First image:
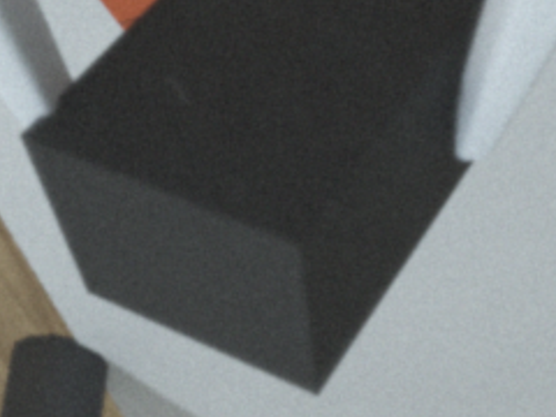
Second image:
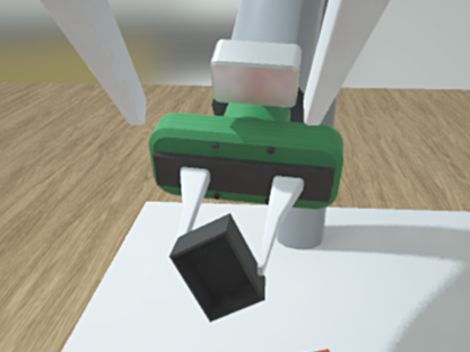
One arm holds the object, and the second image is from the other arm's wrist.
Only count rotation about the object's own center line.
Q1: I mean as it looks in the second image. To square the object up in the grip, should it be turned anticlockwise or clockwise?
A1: Clockwise
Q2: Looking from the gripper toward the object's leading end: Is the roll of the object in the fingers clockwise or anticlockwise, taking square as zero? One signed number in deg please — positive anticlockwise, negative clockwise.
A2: -30
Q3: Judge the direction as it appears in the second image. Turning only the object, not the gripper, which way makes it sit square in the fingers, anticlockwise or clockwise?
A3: Clockwise
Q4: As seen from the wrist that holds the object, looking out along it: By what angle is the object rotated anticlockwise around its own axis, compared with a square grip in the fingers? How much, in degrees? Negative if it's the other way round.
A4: -30
